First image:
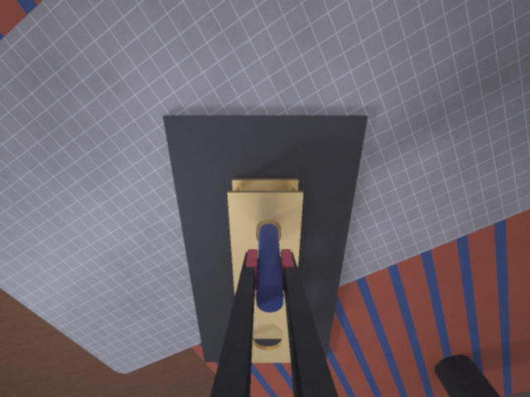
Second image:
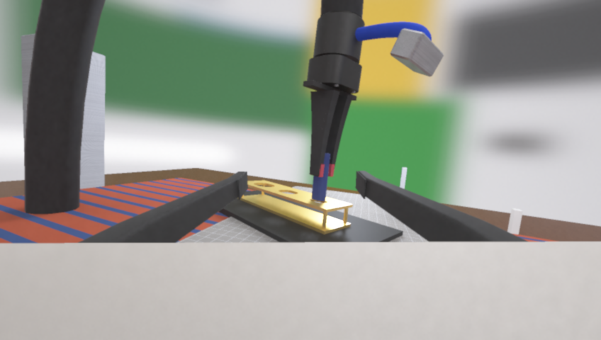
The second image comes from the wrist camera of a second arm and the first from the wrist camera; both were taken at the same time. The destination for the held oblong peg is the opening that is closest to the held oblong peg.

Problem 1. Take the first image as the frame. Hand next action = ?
It's lined up and straight, so guide it straight in.
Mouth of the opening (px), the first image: [268, 232]
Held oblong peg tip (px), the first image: [268, 234]
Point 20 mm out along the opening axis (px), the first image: [268, 248]
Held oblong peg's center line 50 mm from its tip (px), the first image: [269, 283]
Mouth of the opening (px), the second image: [318, 200]
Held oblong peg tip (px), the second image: [318, 199]
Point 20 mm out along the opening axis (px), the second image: [320, 185]
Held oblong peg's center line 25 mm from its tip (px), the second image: [320, 180]
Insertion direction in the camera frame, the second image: [-0.09, 0.99, 0.10]
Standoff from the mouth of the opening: 1.8 mm
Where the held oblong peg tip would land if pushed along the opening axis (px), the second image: [318, 200]
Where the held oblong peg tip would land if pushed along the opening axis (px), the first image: [268, 233]

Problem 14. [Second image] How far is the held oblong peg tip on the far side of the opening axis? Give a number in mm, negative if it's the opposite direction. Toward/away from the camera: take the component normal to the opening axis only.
0.5

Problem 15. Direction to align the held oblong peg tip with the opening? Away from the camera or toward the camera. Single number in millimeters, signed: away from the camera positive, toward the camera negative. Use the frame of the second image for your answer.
-0.5
